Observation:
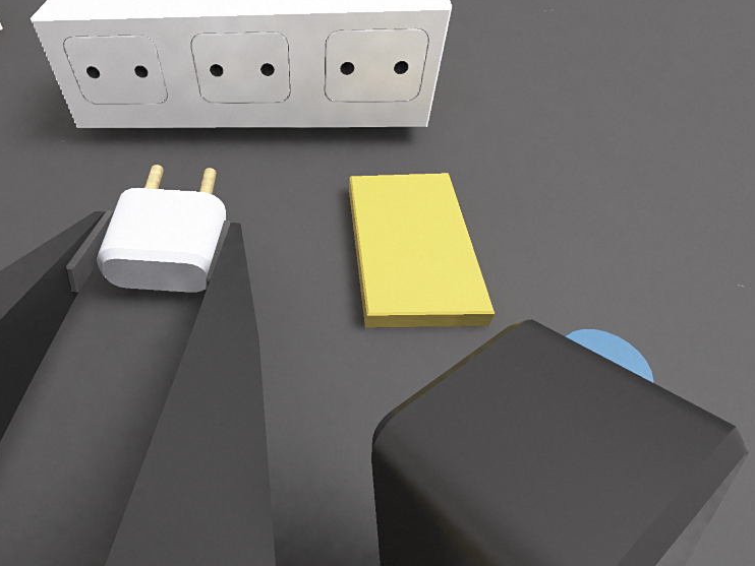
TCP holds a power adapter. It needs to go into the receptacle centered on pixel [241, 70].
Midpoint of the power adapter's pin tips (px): (184, 170)
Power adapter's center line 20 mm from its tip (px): (173, 209)
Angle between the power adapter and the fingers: 15 degrees
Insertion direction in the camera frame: [0.09, -0.74, 0.66]
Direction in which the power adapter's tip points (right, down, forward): [0.06, -0.75, 0.66]
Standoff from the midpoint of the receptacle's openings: 32.8 mm
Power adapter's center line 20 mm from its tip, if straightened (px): (171, 209)
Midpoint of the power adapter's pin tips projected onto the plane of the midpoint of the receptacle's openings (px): (200, 117)

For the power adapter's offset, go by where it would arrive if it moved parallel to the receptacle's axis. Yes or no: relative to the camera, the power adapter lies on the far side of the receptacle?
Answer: Yes

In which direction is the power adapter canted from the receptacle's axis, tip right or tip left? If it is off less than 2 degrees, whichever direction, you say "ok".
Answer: ok

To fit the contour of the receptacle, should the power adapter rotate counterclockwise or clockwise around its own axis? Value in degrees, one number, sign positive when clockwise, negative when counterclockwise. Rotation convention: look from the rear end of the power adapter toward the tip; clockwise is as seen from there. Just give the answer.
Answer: -5

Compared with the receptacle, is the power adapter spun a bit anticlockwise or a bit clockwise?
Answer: clockwise
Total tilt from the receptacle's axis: 2 degrees
